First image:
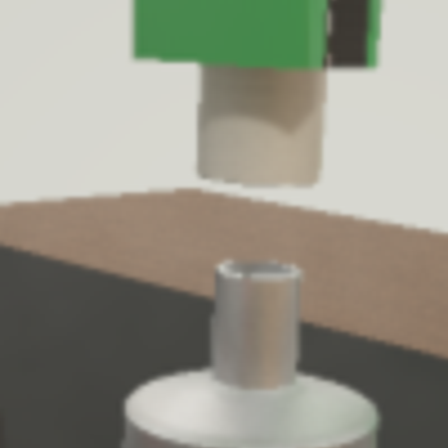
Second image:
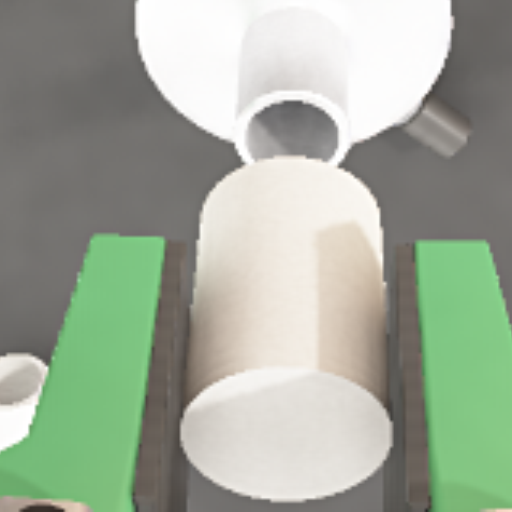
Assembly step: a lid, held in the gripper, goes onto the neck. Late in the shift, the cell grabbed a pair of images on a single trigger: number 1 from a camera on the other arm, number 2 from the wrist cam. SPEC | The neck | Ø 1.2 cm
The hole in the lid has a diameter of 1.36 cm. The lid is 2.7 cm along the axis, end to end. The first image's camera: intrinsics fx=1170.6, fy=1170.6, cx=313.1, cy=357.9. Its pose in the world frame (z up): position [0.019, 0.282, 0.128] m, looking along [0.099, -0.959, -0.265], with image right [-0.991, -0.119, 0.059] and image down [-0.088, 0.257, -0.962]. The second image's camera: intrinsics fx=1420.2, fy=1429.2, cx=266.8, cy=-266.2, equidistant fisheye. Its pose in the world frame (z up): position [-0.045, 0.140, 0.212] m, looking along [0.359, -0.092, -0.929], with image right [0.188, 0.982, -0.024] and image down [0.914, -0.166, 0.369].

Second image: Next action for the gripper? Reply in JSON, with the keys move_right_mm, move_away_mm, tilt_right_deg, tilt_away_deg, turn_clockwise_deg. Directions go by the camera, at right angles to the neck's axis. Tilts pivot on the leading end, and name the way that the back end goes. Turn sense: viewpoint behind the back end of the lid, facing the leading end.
{"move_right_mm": 0.0, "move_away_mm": -0.7, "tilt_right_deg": 0, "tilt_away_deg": 0, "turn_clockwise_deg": 0}
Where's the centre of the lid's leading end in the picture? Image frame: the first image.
(258, 178)
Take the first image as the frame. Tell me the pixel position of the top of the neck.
(258, 268)
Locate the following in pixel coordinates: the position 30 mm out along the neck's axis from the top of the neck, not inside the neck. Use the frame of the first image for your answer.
(269, 46)
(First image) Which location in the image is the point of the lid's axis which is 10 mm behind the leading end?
(262, 103)
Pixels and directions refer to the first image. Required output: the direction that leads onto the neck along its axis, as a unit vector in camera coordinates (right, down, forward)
[-0.06, 0.96, 0.26]
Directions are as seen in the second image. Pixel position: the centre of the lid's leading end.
(290, 224)
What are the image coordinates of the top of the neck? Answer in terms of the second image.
(292, 138)
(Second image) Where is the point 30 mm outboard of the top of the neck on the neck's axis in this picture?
(288, 351)
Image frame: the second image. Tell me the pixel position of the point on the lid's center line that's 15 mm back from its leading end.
(288, 335)
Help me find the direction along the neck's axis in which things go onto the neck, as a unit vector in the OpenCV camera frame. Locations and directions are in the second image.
[0.02, -0.37, 0.93]
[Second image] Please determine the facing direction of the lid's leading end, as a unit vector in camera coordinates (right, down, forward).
[0.03, -0.36, 0.93]
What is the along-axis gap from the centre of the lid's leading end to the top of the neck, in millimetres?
12.5
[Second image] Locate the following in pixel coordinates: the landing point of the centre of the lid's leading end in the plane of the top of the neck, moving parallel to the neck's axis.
(291, 144)
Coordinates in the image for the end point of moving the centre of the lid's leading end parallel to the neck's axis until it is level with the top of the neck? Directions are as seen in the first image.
(254, 268)
